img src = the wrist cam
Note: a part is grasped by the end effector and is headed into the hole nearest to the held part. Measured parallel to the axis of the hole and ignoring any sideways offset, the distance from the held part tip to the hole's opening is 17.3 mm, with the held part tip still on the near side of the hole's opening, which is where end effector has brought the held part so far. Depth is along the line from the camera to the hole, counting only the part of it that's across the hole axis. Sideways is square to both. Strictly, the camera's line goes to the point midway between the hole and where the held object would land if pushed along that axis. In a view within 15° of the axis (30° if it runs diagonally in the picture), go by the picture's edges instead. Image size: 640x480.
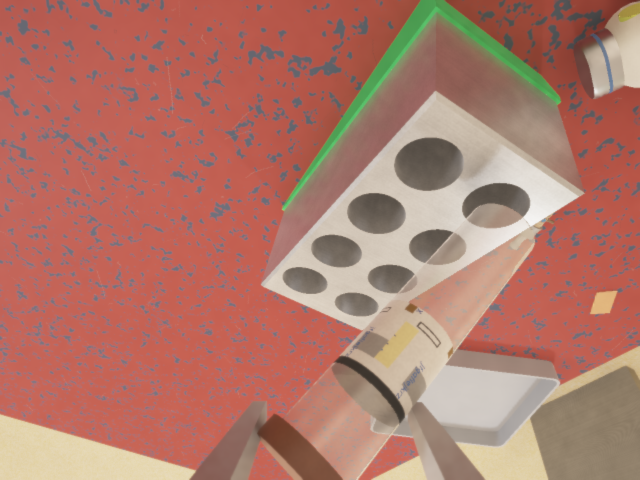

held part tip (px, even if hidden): (501, 230)
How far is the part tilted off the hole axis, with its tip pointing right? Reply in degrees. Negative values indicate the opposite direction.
31
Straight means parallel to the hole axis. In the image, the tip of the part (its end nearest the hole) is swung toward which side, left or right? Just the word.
right
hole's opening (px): (495, 206)
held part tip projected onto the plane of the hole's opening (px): (498, 200)
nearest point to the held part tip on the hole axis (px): (498, 236)
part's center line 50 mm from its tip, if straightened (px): (516, 343)
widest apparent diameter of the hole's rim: 69 px
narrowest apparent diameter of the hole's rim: 45 px
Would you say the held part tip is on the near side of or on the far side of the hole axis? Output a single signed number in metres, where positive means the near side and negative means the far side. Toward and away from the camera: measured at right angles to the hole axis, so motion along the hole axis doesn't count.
0.0038
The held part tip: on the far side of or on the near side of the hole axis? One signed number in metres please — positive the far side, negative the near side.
-0.0038
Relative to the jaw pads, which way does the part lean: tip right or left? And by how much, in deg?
right, 41 degrees
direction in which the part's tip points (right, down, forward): [0.67, -0.60, 0.44]
